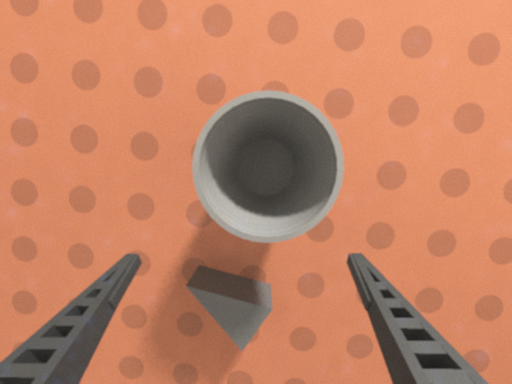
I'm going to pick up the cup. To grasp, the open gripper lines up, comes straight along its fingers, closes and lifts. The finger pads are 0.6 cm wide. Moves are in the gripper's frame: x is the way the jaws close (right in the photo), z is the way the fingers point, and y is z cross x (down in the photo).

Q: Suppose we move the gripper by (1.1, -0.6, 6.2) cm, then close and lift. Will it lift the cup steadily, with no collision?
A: Yes

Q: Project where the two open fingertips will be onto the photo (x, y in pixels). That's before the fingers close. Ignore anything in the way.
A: (194, 181) and (336, 179)

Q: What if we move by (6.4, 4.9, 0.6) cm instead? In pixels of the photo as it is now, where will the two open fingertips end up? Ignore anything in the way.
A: (276, 309) and (442, 310)

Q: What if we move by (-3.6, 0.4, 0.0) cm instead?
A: (69, 264) and (267, 264)
